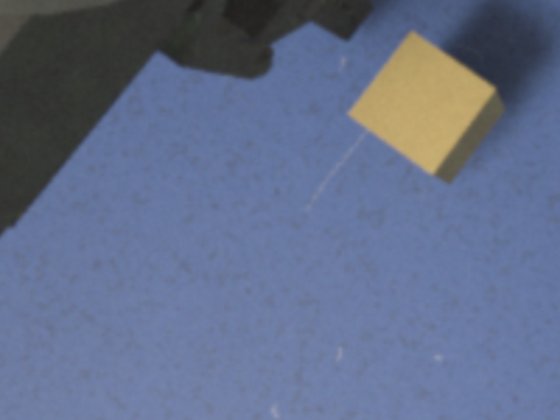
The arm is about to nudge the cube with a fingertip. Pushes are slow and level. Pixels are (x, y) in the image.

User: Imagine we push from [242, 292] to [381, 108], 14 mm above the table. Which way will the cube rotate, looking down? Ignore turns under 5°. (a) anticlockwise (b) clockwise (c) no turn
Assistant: b
